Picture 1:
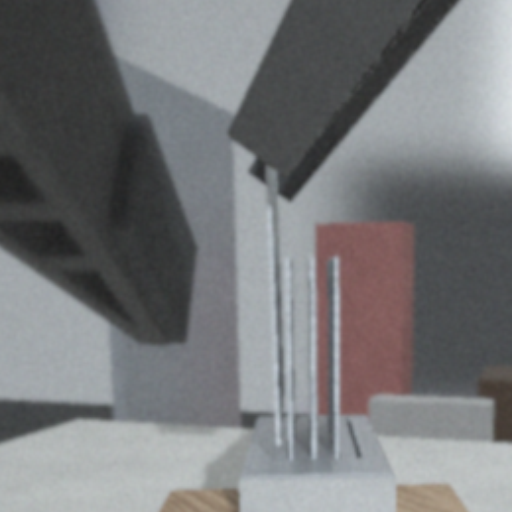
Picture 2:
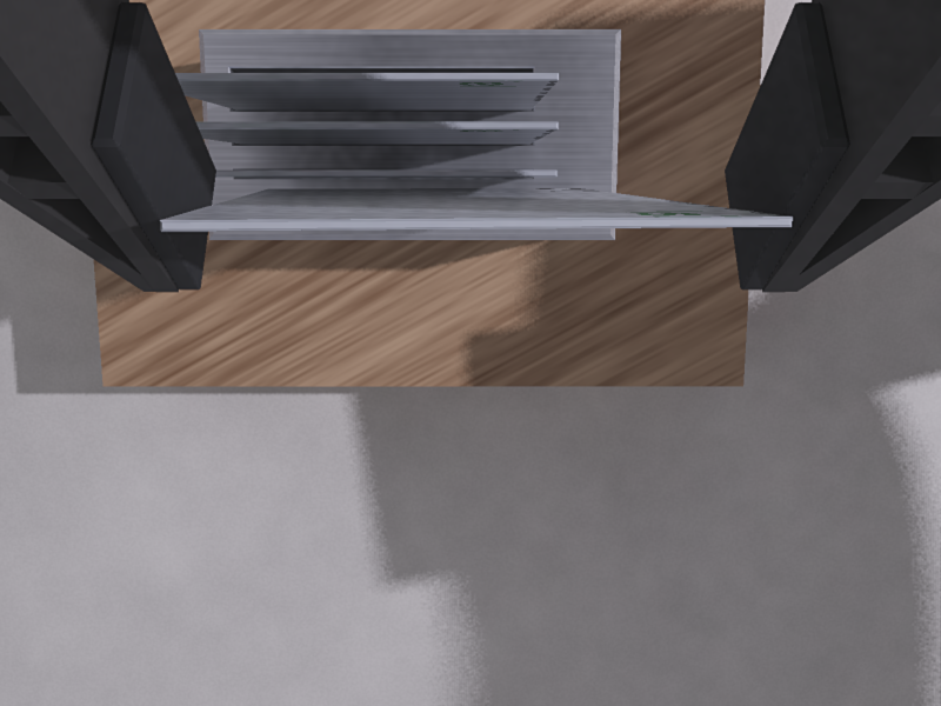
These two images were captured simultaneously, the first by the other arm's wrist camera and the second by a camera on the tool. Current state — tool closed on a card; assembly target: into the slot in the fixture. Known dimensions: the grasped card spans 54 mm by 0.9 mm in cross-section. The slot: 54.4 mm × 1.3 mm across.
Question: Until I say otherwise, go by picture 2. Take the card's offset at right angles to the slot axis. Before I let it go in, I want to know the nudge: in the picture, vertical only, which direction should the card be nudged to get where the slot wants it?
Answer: Up
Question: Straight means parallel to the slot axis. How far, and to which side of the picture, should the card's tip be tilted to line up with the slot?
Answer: 6° to the right
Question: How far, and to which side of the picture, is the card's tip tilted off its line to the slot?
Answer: 6° to the left
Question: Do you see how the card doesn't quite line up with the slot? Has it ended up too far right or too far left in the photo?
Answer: It's ended up too far right.
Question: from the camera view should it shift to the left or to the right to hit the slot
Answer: to the left
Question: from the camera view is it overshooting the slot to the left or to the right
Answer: to the right
